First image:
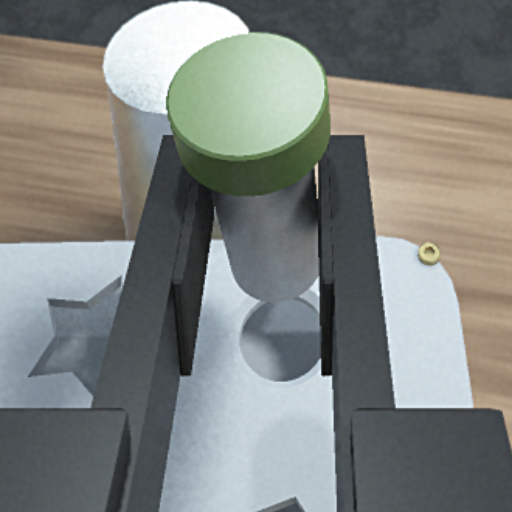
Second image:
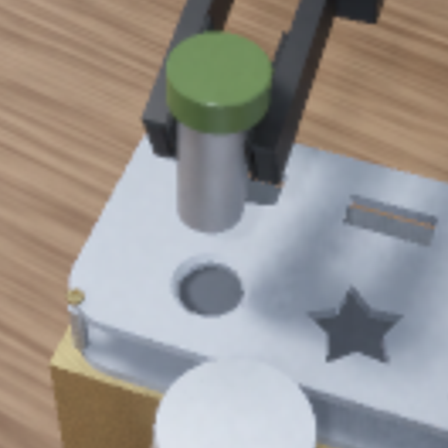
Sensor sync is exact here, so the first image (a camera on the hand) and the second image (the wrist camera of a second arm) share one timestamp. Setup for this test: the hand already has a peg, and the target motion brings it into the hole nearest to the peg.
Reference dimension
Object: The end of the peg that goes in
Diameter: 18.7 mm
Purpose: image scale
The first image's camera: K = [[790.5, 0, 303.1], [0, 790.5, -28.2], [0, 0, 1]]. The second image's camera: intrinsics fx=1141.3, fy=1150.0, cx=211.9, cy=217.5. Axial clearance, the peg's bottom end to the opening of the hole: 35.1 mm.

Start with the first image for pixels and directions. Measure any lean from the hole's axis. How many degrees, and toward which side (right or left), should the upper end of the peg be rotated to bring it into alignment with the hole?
1.7° to the right
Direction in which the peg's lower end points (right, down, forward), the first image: [0.07, 0.74, 0.67]
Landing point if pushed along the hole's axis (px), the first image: (285, 332)
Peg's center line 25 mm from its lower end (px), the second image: (214, 144)
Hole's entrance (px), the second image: (210, 284)
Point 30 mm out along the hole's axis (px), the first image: (273, 269)
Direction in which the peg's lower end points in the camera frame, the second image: [-0.05, 0.63, 0.78]
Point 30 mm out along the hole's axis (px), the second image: (212, 219)
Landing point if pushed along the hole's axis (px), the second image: (208, 283)
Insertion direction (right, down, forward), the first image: [0.04, 0.74, 0.67]
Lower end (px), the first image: (276, 256)
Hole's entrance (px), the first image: (282, 332)
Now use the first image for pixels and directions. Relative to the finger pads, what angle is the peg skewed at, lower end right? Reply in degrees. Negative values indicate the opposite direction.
3.9
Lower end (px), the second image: (210, 206)
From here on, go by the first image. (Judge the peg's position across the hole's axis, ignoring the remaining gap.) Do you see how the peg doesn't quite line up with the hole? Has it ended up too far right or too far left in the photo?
It's ended up too far right.
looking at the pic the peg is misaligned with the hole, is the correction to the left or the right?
to the left
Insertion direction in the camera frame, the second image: [-0.02, 0.64, 0.77]
